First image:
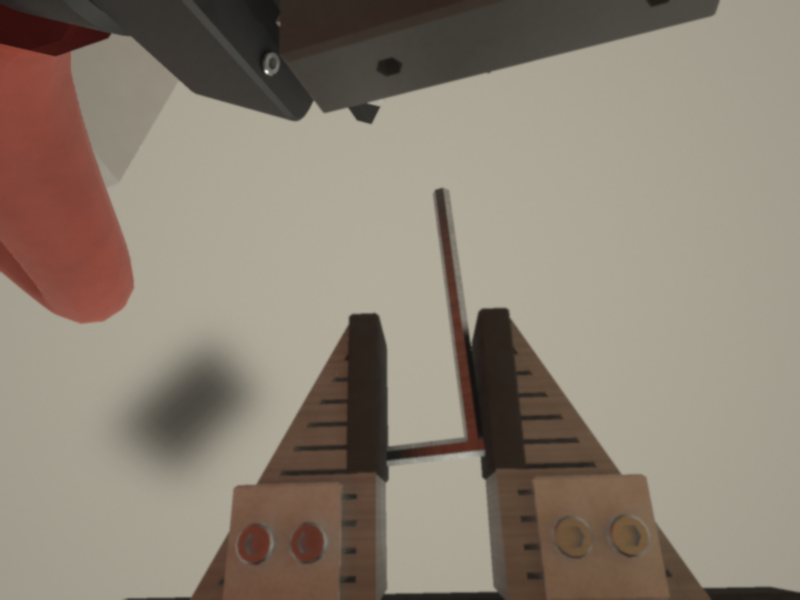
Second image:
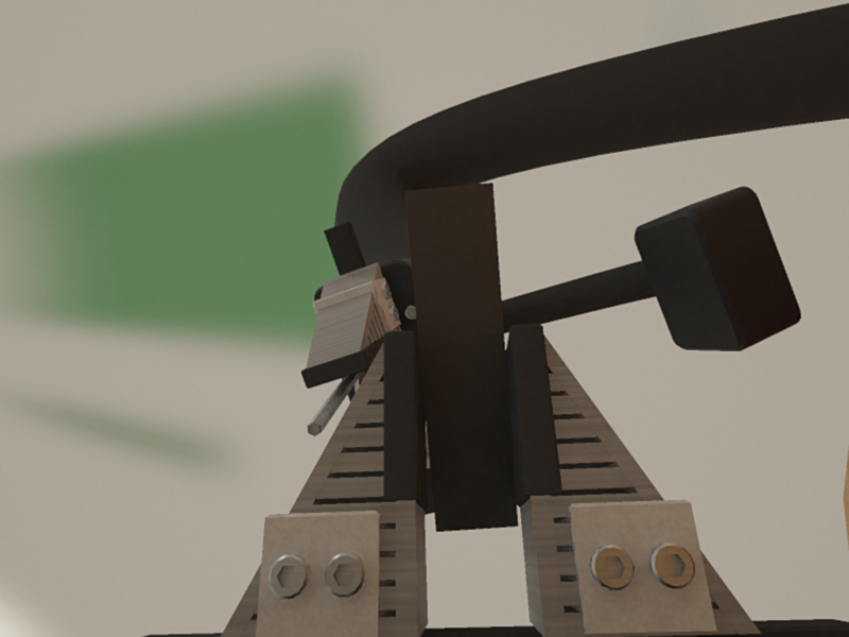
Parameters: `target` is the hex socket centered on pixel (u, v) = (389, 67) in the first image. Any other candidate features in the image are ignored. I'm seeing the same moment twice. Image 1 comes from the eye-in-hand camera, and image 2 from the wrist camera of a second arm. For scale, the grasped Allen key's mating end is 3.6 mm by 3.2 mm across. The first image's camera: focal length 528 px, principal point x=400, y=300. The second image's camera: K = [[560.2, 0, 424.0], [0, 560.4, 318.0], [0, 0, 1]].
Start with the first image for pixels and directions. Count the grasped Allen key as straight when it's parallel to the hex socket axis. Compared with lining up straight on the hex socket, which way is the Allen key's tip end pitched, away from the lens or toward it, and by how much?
Away from the lens, 3°
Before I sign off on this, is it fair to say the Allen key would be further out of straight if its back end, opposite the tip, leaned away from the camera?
No
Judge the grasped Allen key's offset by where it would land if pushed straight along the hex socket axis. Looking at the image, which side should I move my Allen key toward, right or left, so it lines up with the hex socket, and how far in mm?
Left, 7.4 mm
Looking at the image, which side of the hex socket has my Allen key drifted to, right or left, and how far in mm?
Right, 7.4 mm
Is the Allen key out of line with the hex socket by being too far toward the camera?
No
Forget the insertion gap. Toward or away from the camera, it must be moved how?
Toward the camera
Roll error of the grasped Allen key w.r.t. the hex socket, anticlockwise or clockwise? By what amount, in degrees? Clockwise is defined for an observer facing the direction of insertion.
2° anticlockwise
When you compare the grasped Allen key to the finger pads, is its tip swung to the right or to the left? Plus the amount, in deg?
4° left
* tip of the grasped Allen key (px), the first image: x=440, y=191
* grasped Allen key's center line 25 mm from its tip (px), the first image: x=455, y=302
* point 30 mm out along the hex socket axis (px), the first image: x=400, y=246
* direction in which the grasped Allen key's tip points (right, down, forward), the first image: [-0.09, -0.94, 0.33]
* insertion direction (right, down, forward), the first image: [-0.06, -0.96, 0.28]
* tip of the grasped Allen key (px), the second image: x=313, y=429
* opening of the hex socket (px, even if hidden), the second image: x=468, y=424
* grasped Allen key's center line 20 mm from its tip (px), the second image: x=334, y=400
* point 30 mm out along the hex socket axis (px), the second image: x=463, y=389
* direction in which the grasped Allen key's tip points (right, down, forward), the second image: [-0.07, 0.17, -0.98]
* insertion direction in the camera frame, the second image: [-0.03, 0.12, -0.99]
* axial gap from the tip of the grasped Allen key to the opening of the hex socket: 4.9 mm
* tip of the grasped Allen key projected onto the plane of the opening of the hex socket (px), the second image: x=308, y=436
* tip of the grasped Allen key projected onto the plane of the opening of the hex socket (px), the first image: x=438, y=170
